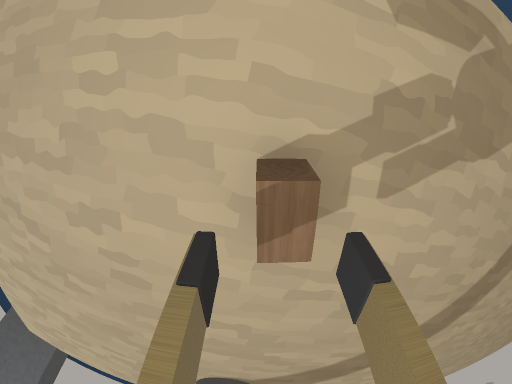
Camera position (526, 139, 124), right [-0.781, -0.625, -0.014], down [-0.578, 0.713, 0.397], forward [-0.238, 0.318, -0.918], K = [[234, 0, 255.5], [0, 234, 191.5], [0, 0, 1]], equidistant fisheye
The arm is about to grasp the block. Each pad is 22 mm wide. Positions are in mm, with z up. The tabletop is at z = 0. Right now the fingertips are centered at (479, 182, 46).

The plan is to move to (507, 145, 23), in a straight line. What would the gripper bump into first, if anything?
Nothing

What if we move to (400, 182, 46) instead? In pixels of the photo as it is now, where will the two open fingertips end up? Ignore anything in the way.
(334, 318) and (409, 306)

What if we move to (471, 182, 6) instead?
(239, 218) and (329, 219)

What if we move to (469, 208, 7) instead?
(216, 247) and (302, 248)

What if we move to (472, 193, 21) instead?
(223, 243) and (320, 244)

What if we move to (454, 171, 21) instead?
(274, 235) and (367, 234)

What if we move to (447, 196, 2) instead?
(256, 249) and (336, 248)

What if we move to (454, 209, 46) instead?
(229, 307) and (330, 305)
